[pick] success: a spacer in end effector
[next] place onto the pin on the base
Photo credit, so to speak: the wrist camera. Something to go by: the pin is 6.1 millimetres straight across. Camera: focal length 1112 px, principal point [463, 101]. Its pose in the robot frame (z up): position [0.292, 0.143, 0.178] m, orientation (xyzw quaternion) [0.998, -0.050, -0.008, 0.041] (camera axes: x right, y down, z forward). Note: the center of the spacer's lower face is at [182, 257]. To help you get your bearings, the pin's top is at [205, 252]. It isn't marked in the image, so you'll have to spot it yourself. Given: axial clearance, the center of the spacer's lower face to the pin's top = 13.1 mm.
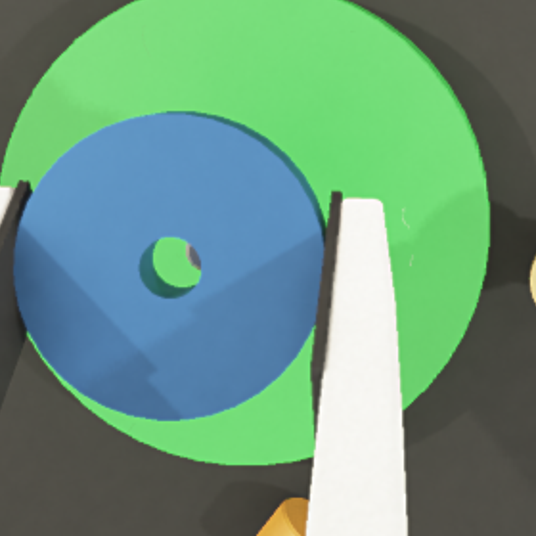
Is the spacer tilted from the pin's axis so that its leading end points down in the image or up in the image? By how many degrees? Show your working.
Leading end at [182, 257]
10 mm back along its center line: [164, 272]
If it were straight, that would be at [161, 276]
The difference has a component of 3.4 px up in the image
At about 8.1 px/mm, that's 3.4 / 8.1 = 0.4 mm
Its rear end leans asin(0.4 / 10) = 2° that way, so its leading end points down in the image
Answer: 2° down
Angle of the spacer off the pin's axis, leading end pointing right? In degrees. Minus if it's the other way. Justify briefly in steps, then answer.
Leading end at [182, 257]
10 mm back along its center line: [164, 272]
If it were straight, that would be at [161, 276]
The difference has a component of 3.7 px right
At about 8.2 px/mm, that's 3.7 / 8.2 = 0.5 mm
Its rear end leans asin(0.5 / 10) = 3° that way, so its leading end points left
Answer: -3
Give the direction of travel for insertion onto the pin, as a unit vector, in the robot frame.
[0.00, 0.00, -1.00]
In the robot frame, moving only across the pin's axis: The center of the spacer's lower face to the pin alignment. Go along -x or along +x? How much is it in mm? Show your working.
Move right ≈ -0.3 mm, along [0.99, -0.10, 0.00]
Move down in the image ≈ 2.1 mm, along [-0.10, -0.99, 0.00]
x: -0.3 × 0.99 + 2.1 × -0.1 = -0.5 mm
Answer: 0.5 mm -x
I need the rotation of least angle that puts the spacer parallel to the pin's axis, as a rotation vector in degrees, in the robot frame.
[2, -3, 0]
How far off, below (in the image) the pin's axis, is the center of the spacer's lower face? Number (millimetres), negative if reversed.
-2.1
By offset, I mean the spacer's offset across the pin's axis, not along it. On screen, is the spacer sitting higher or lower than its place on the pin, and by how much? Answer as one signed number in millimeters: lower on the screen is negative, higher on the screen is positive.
+2.1 mm
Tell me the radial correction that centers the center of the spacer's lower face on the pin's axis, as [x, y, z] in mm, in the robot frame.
[-0.5, -2.1, 0.0]
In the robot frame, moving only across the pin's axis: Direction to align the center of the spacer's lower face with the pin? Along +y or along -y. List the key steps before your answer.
Move right ≈ -0.3 mm, along [0.99, -0.10, 0.00]
Move down in the image ≈ 2.1 mm, along [-0.10, -0.99, 0.00]
y: -0.3 × -0.1 + 2.1 × -0.99 = -2.0 mm
Answer: -y
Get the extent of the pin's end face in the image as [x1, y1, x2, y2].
[189, 236, 221, 268]
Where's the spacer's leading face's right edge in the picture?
[330, 257]
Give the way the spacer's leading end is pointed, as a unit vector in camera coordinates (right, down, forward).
[-0.03, -0.04, 1.00]
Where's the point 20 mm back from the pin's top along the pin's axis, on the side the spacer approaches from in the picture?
[166, 287]
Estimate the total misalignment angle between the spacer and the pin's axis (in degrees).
4
